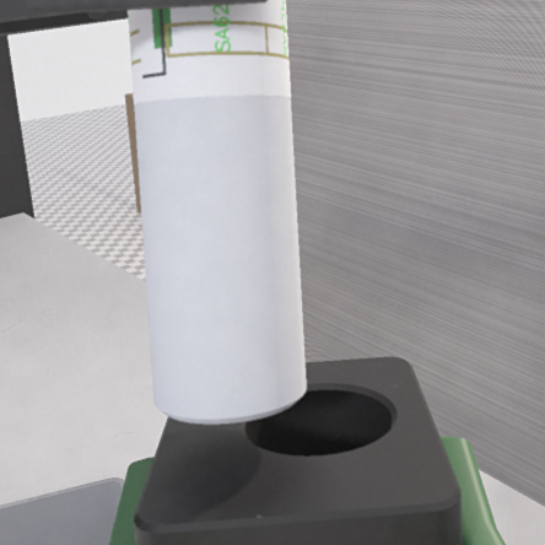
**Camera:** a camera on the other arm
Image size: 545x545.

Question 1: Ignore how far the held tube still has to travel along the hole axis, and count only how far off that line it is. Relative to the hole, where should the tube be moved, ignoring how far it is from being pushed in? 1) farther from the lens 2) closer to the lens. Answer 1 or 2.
1
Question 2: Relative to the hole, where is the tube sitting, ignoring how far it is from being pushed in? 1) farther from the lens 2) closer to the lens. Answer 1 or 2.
2
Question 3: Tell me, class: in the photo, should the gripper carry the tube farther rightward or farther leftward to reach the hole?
It should carry it farther rightward.
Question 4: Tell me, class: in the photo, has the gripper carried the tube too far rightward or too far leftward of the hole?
It has carried it too far leftward.
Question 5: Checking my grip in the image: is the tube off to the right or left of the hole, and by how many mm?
Left, 12.2 mm
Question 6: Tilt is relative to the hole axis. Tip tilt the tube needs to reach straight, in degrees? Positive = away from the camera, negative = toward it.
+7°
